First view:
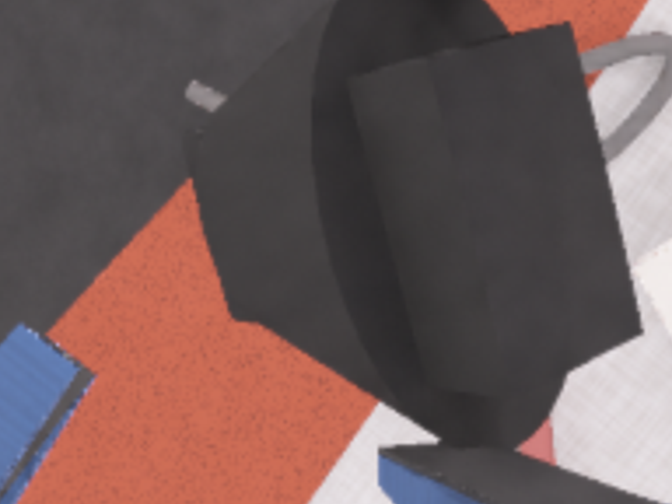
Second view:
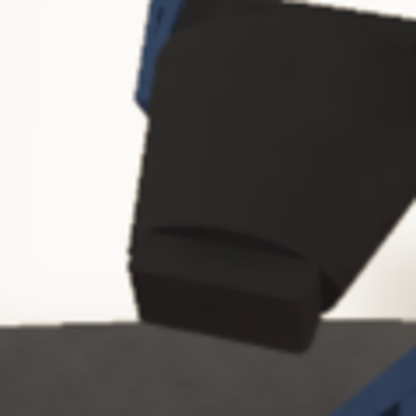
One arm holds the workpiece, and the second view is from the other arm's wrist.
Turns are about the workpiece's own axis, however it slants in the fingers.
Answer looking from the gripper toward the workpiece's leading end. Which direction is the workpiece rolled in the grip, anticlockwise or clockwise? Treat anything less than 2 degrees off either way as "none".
Anticlockwise
